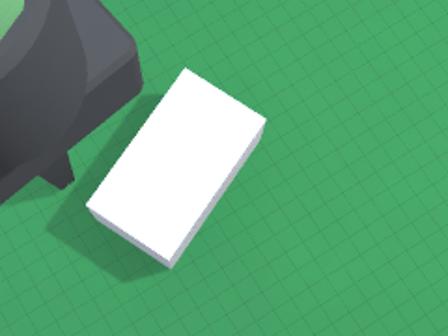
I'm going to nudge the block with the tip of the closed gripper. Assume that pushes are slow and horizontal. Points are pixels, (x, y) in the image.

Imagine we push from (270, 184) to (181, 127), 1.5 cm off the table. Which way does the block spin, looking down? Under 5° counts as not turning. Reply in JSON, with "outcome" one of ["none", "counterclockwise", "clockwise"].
{"outcome": "counterclockwise"}
